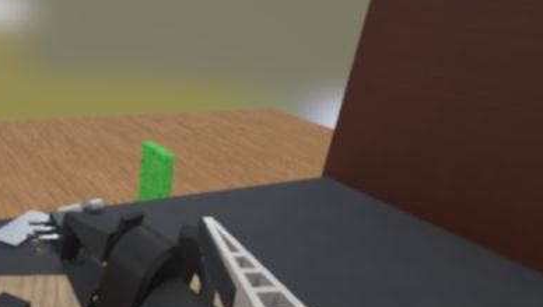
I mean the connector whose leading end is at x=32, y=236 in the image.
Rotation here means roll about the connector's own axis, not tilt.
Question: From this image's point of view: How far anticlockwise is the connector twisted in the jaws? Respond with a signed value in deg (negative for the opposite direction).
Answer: 0
